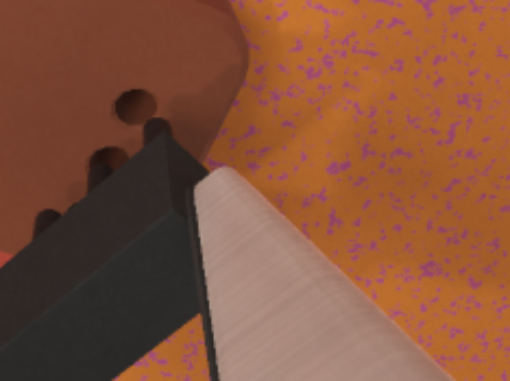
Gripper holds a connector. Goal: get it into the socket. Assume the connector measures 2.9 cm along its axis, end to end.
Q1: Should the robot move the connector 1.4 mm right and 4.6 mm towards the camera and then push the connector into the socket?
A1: No. That move goes the wrong way. Swing the connector's tail end 3 degrees right and 3 degrees away from the camera, pivoting on its leading end. Roll it 24 degrees counterclockwise, as seen from its tail end. Shift the connector 1.4 mm right and 4.6 mm away from the camera. Then slide it straight in.
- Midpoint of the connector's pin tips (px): (102, 176)
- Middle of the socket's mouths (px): (110, 166)
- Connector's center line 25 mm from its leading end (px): (98, 307)
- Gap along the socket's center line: 7.7 mm
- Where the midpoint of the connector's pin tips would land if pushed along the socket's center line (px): (100, 144)
